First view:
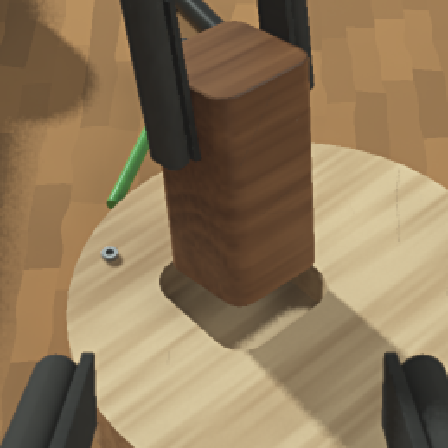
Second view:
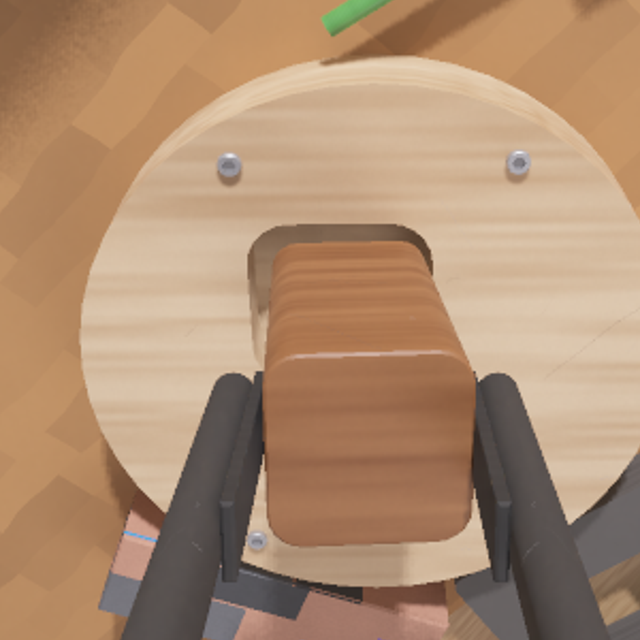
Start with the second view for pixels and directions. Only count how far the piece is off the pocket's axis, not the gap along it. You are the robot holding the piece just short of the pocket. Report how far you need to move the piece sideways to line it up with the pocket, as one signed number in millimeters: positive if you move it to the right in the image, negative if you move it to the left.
-1.6 mm
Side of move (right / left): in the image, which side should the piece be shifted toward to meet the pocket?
Left
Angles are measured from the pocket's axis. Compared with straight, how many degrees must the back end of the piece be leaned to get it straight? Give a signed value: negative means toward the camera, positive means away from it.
+12°
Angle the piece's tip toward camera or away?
toward
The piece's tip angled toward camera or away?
away
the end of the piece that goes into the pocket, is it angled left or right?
left
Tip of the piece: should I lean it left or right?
Right.
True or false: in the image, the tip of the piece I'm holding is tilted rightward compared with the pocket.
False
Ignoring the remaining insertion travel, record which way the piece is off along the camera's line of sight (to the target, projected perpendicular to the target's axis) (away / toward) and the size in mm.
Toward, 1.6 mm
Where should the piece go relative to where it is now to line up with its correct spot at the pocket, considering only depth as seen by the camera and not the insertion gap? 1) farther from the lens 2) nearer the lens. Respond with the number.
1
